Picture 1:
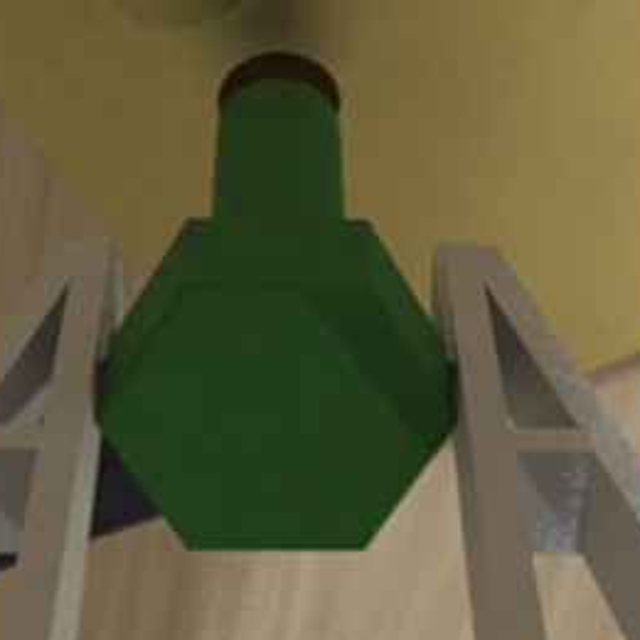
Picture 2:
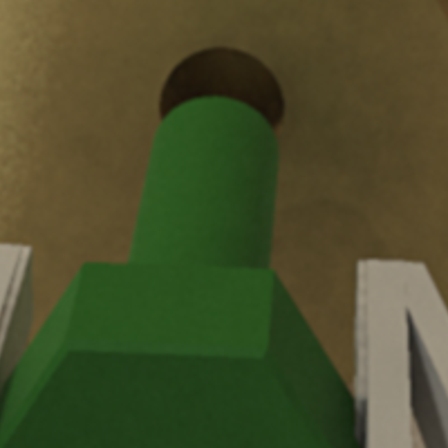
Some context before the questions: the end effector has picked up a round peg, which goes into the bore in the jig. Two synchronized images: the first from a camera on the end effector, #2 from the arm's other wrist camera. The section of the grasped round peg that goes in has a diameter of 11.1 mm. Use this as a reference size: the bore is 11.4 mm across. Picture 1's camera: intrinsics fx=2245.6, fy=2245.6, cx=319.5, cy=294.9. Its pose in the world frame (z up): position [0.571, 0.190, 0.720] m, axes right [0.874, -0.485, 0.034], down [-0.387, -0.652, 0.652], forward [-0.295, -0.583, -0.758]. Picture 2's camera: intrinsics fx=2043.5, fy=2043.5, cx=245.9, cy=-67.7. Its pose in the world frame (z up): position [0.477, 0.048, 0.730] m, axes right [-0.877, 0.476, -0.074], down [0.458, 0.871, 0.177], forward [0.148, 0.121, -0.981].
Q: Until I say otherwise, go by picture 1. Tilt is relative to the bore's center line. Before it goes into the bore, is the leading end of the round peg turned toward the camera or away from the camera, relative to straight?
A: away
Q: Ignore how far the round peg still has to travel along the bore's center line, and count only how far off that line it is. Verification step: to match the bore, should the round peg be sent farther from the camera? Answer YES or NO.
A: YES
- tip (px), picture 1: [278, 135]
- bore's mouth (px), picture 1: [278, 103]
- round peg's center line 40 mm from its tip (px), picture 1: [277, 370]
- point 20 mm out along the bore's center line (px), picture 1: [283, 240]
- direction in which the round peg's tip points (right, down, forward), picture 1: [-0.01, -0.49, 0.87]
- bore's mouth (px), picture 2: [221, 108]
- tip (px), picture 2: [215, 154]
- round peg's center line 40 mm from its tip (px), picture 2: [175, 426]
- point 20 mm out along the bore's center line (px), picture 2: [200, 173]
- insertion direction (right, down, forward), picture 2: [0.07, -0.18, 0.98]
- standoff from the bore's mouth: 7.8 mm
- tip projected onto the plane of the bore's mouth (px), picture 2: [223, 130]
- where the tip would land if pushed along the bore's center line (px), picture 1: [277, 85]
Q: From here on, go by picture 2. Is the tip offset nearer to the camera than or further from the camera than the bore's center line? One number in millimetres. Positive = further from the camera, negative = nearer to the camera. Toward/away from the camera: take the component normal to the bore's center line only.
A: 1.9
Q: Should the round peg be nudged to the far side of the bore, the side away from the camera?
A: No
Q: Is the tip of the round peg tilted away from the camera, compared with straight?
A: No
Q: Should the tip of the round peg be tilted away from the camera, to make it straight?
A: Yes
